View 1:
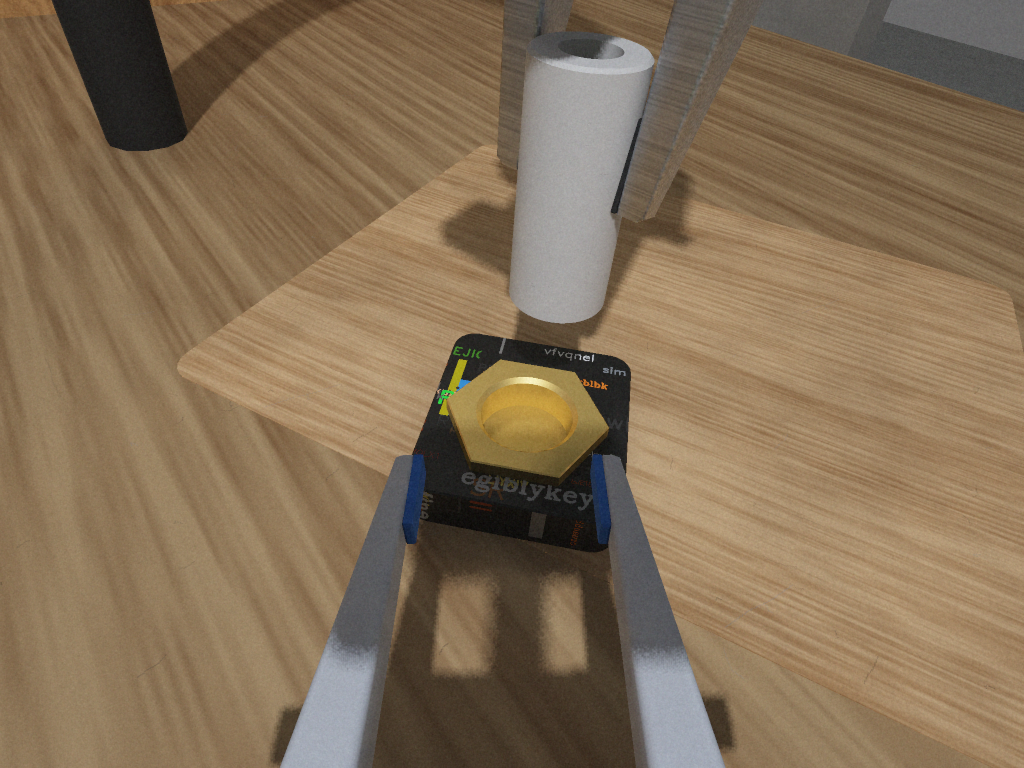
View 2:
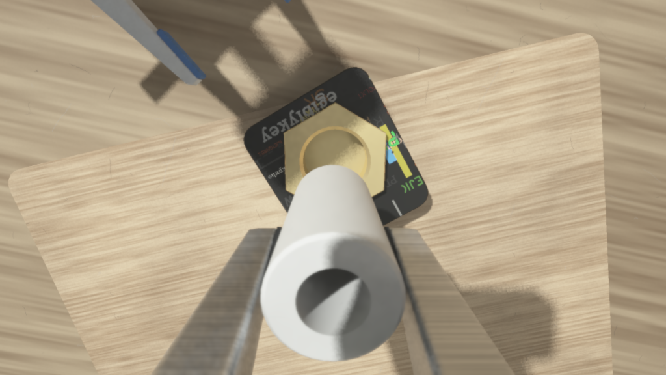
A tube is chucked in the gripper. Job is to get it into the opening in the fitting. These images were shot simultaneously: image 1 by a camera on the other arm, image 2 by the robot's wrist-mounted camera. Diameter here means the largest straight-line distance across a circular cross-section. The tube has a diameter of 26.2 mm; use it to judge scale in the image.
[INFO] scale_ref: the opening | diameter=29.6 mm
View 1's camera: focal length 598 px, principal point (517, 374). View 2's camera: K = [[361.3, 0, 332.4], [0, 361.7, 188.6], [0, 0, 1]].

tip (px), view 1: (556, 293)
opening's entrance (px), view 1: (527, 412)
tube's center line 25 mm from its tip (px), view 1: (568, 209)
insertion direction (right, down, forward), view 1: [-0.07, 0.72, 0.69]
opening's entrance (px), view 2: (335, 162)
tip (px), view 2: (332, 202)
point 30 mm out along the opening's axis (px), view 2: (335, 177)
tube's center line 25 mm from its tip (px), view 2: (332, 229)
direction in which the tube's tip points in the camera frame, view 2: [0.00, -0.26, 0.97]
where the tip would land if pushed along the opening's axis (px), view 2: (332, 174)
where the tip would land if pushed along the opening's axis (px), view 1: (540, 405)
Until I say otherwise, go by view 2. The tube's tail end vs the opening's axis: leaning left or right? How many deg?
0 deg
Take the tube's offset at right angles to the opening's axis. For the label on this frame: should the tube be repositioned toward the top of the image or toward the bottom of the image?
Top
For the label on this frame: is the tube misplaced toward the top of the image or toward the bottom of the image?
Bottom
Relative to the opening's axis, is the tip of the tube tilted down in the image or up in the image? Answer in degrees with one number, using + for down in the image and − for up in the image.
0
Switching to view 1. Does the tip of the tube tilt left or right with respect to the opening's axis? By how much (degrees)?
0 deg
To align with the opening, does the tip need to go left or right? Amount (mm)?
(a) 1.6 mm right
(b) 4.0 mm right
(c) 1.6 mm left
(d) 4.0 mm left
d
